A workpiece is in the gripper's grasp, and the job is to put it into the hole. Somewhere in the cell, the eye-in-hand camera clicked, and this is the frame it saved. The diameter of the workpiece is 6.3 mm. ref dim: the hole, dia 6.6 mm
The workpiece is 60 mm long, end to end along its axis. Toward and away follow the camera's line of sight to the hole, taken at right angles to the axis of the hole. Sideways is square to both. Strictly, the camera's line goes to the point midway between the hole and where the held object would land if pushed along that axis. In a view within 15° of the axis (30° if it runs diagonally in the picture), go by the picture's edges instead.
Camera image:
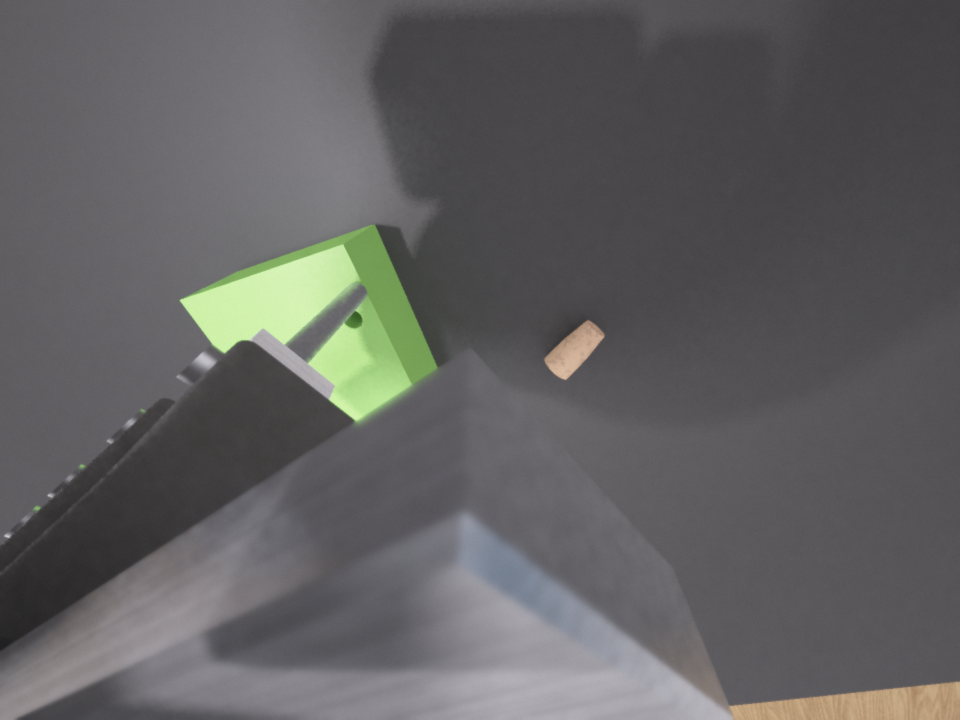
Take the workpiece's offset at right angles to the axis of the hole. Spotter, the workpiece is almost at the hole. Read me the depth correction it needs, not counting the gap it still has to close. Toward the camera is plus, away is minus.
-9.6 mm
